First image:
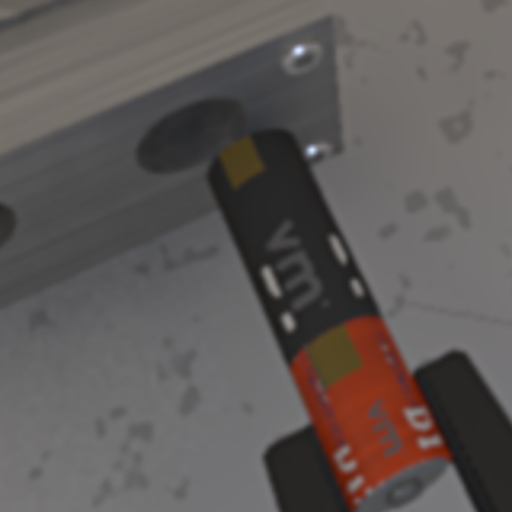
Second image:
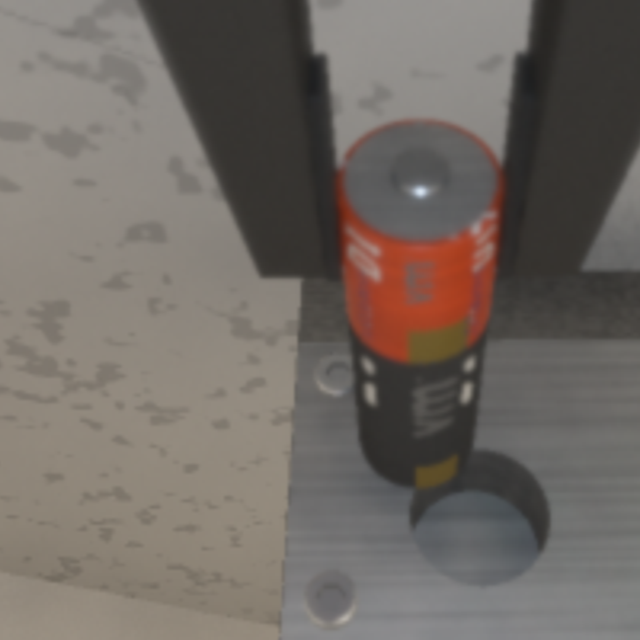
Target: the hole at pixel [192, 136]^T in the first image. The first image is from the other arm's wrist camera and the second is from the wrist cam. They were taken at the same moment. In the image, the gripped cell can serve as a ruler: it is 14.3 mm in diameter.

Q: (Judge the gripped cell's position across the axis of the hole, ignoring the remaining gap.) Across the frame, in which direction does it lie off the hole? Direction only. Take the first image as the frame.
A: right
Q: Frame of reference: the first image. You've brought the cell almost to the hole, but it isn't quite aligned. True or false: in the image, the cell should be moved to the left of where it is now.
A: True
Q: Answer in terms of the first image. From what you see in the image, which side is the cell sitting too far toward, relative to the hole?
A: The right
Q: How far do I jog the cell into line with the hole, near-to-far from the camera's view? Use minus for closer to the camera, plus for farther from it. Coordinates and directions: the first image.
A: -10.4 mm
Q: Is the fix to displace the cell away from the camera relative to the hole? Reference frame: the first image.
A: No
